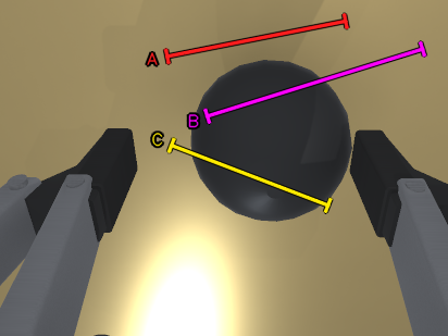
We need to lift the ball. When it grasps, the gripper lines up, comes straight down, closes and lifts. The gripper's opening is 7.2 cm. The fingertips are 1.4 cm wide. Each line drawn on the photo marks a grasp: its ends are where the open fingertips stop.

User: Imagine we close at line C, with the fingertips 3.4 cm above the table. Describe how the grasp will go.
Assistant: It's held firmly, and lifts cleanly.
